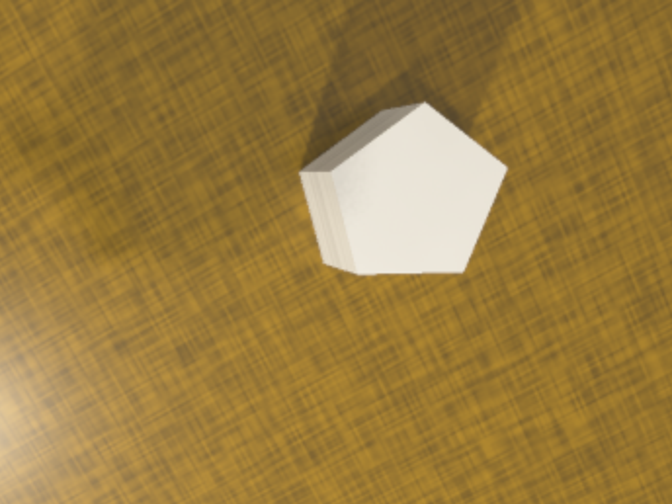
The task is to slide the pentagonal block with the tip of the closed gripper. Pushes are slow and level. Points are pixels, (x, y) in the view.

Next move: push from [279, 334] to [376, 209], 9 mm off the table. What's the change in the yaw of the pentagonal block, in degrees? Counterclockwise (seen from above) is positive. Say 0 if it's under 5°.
0
